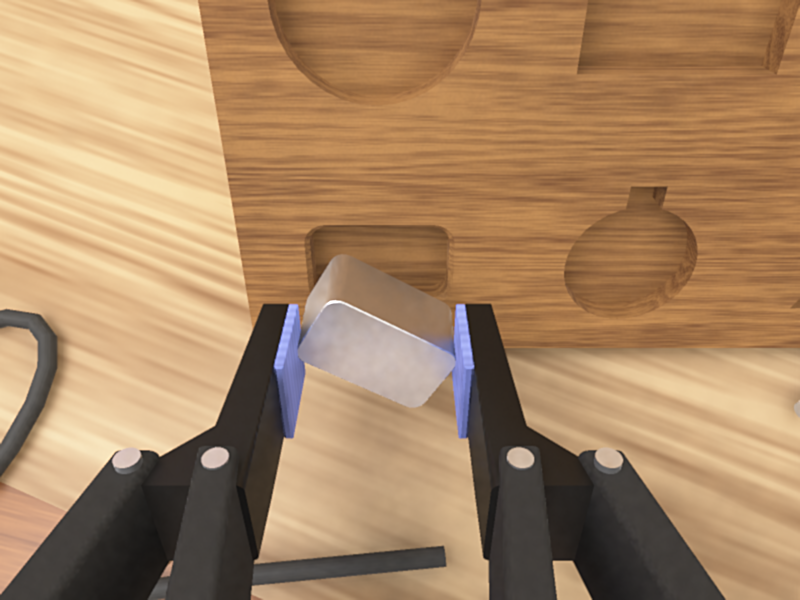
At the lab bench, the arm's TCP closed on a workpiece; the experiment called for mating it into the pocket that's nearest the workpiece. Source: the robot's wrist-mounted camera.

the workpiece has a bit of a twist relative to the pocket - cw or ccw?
cw
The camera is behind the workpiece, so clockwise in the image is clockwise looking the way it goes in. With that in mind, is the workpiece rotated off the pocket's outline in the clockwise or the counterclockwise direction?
It's rotated off in the clockwise direction.
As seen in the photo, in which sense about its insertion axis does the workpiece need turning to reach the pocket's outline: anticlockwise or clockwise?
anticlockwise
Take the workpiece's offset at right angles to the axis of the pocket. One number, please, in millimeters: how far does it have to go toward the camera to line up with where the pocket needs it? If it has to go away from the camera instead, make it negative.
+6 mm
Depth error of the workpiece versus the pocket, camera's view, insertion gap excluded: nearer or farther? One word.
farther
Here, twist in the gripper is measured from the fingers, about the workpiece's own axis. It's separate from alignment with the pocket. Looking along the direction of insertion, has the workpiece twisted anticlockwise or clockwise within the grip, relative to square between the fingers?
clockwise
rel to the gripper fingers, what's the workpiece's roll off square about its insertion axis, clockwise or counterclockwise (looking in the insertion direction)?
clockwise
